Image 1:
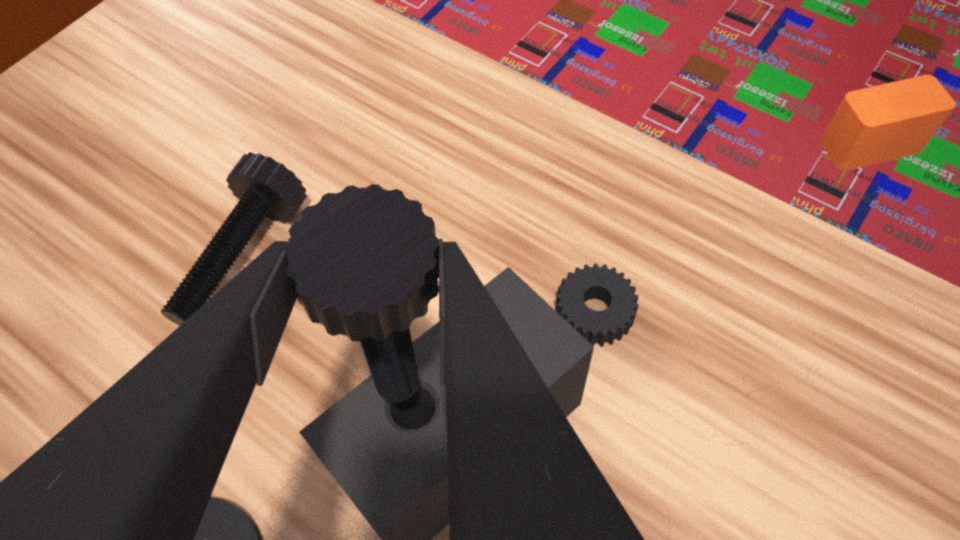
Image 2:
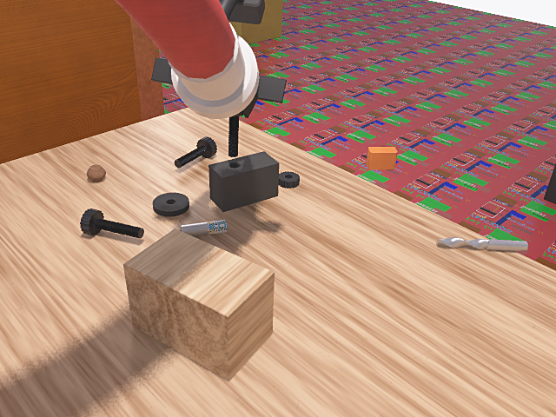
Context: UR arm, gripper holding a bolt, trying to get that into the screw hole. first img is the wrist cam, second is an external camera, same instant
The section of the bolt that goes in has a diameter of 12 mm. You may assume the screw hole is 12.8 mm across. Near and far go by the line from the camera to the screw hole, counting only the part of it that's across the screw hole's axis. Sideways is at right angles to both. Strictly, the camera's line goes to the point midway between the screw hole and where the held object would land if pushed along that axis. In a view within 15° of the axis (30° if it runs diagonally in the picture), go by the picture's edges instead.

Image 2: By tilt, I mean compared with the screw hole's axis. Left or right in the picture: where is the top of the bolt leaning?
Right
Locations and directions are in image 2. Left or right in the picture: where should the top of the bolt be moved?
Left
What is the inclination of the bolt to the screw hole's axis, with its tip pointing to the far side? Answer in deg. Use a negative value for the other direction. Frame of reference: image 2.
0
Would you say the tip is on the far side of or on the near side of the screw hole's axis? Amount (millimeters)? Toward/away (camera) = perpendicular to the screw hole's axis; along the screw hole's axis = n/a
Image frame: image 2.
far side, 3 mm
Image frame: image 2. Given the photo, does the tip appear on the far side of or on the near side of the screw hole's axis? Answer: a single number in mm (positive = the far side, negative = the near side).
3
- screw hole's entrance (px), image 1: [412, 405]
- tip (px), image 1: [397, 381]
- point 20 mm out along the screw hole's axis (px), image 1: [402, 378]
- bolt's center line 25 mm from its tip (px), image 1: [386, 341]
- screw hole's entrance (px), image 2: [234, 164]
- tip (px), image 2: [233, 155]
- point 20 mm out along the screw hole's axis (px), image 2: [234, 149]
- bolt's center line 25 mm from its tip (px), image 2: [233, 136]
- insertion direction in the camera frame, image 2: [-0.03, 0.84, 0.54]
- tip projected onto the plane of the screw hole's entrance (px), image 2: [233, 163]
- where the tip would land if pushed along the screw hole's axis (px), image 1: [402, 396]
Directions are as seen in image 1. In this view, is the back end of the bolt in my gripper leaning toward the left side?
No
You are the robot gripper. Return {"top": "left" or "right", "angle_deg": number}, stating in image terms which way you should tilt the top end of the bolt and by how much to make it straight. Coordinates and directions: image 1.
{"top": "left", "angle_deg": 2}
